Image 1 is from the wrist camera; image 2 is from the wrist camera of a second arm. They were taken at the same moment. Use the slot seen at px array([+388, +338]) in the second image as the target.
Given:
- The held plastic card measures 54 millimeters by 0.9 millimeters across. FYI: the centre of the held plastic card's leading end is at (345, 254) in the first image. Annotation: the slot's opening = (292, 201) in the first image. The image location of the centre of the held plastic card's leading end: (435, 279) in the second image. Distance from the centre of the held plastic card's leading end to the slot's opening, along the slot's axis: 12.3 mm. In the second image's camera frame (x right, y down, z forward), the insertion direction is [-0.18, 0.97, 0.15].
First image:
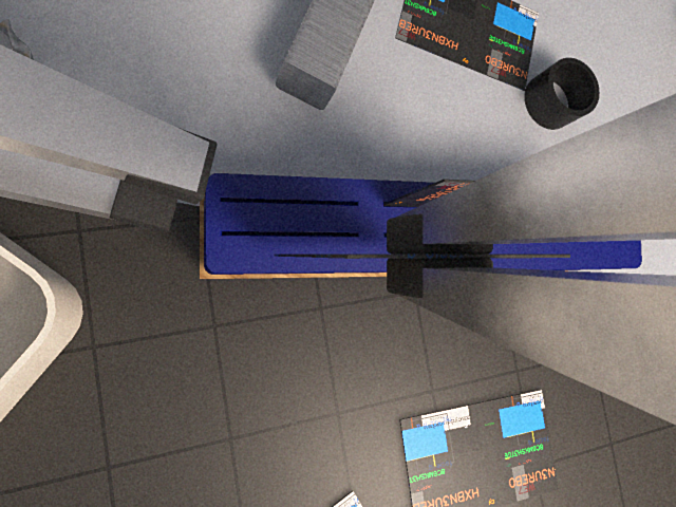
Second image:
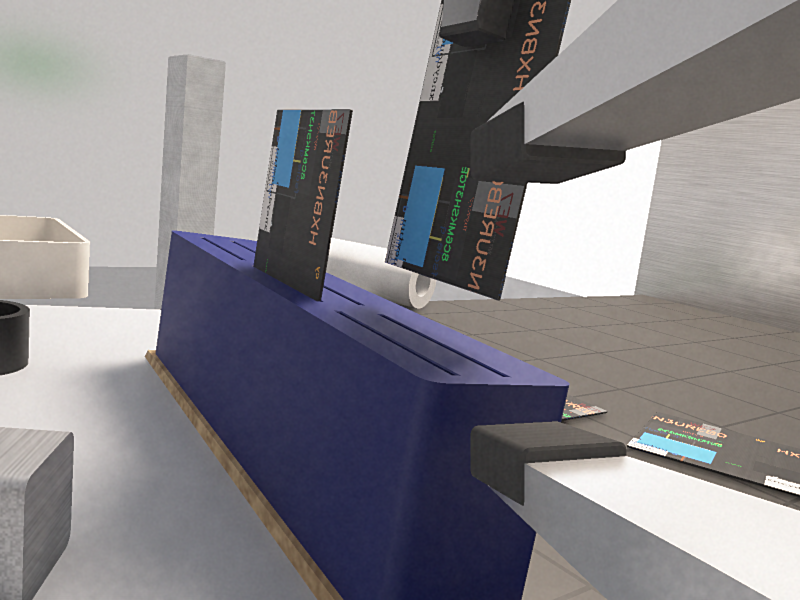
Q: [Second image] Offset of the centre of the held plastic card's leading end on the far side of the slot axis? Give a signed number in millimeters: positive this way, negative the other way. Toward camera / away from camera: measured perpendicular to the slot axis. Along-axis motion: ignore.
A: 26.7
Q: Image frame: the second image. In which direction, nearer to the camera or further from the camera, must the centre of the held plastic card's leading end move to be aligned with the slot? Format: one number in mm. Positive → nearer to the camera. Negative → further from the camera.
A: 26.7
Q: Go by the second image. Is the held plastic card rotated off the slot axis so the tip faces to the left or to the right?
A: left
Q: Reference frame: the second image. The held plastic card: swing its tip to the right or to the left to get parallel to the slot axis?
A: right
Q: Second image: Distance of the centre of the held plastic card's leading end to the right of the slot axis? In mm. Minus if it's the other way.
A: 8.6
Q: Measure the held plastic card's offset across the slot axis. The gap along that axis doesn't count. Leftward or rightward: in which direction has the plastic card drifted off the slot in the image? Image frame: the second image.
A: Rightward
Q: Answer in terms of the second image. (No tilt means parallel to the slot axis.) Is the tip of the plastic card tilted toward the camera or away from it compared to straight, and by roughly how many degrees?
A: Toward the camera, 2°
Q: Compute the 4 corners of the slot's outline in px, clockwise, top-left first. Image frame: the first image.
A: (223, 197), (356, 201), (356, 205), (223, 201)
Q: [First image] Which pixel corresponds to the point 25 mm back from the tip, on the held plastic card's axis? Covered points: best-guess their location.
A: (368, 255)
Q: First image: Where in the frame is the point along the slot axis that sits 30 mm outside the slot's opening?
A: (308, 188)
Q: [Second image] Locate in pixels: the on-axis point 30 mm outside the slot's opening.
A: (412, 207)
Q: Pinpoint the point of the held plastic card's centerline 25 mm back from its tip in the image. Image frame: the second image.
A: (456, 184)
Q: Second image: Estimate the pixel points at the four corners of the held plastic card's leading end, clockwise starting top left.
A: (386, 263), (389, 263), (496, 299), (493, 299)
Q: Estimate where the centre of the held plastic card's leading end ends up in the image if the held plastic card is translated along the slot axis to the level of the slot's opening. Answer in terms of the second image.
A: (426, 325)
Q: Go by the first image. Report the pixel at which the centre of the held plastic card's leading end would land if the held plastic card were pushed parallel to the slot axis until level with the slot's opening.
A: (336, 256)
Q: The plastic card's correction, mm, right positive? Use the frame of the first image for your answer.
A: -18.1 mm
